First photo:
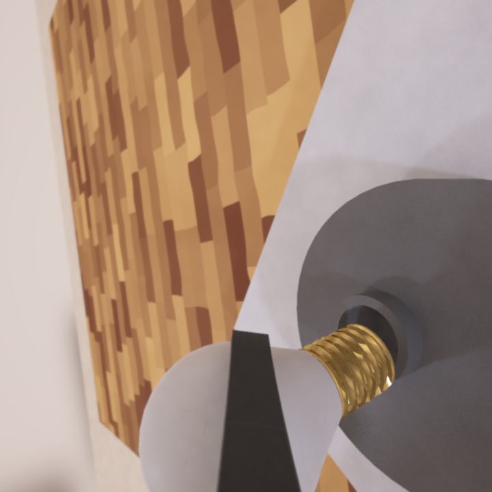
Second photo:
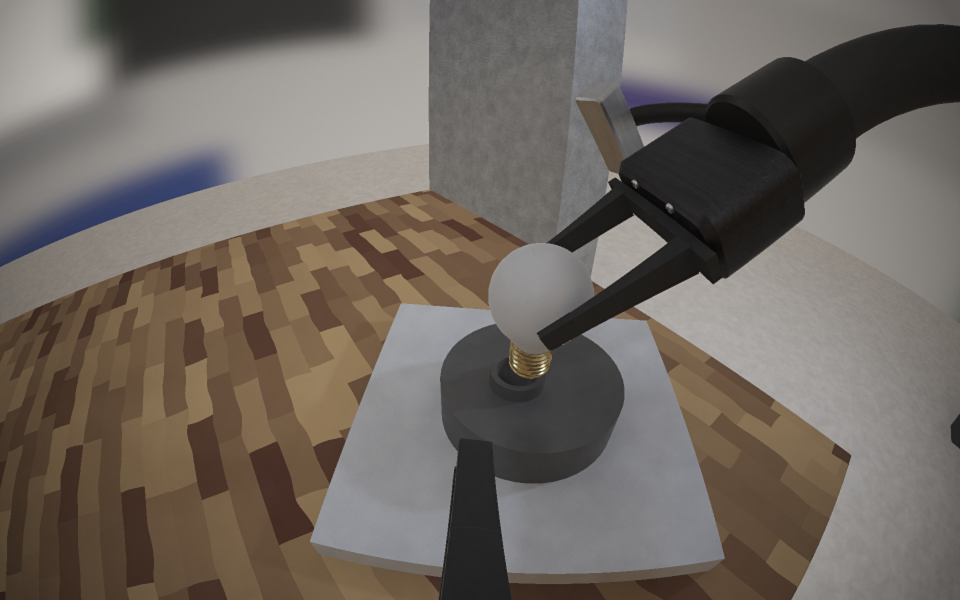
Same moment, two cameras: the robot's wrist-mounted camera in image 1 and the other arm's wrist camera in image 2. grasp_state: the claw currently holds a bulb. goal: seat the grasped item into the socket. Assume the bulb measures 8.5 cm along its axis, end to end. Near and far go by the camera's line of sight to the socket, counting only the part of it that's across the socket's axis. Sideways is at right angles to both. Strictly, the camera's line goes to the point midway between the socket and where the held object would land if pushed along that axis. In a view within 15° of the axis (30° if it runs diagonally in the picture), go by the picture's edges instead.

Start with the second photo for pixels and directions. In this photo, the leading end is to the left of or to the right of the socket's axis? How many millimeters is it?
6.1 mm right
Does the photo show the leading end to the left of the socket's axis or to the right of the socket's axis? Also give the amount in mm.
6.1 mm right
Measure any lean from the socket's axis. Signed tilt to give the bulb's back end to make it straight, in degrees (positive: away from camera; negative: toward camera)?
+13°
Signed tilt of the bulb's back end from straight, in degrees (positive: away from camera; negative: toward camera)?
-13°
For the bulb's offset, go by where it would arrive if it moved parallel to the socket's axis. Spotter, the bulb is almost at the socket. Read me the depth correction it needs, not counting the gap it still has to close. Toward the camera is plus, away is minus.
+1.3 mm
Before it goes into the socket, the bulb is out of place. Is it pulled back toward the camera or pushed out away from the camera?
Pushed out
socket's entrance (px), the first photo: x=365, y=339
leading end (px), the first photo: x=367, y=355
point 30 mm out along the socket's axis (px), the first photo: x=312, y=361
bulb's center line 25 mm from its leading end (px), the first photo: x=315, y=385
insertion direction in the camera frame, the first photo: [0.80, -0.10, 0.59]
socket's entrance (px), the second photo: x=518, y=370
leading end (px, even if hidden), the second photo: x=529, y=362
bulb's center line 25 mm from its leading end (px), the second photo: x=534, y=336
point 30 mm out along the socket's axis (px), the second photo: x=523, y=332
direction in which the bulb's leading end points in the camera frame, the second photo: [0.00, 0.70, 0.71]
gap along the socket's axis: 7.1 mm
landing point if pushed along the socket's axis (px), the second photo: x=528, y=370
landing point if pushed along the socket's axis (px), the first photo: x=378, y=350
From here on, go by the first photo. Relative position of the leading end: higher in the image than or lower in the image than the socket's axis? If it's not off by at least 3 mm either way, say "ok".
lower
